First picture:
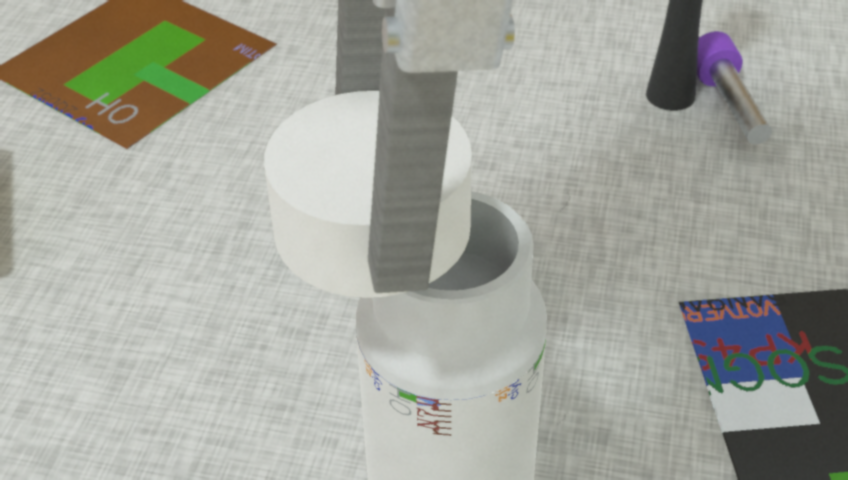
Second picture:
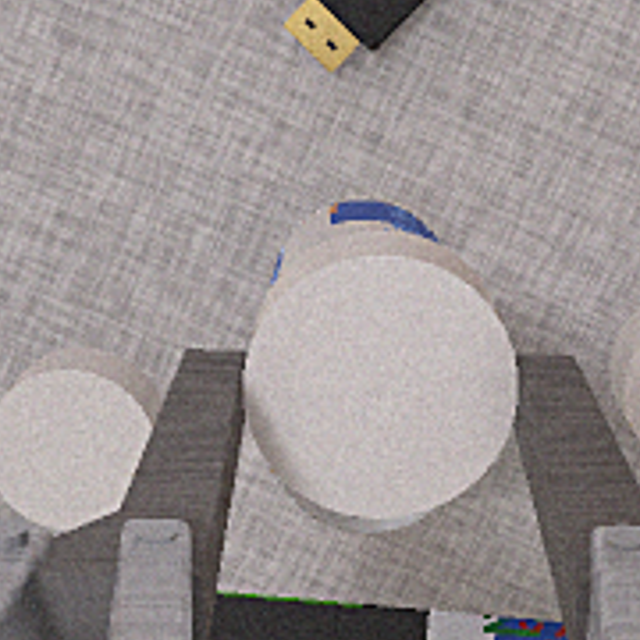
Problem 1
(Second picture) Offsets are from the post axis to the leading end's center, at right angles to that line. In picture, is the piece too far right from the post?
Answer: Yes
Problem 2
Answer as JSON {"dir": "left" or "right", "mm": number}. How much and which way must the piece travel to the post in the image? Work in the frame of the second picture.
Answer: {"dir": "left", "mm": 2.1}
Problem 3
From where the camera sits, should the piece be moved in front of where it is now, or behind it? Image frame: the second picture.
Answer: behind
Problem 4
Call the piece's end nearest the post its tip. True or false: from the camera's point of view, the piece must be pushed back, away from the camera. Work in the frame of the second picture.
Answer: True
